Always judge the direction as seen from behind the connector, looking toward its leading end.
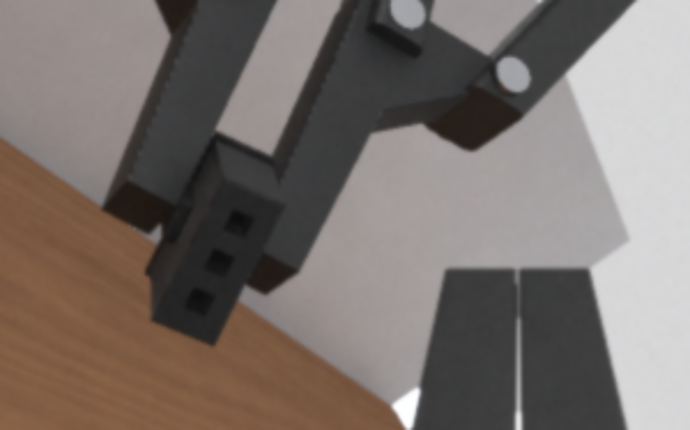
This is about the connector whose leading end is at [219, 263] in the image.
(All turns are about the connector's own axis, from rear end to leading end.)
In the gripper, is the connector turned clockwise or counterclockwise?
clockwise
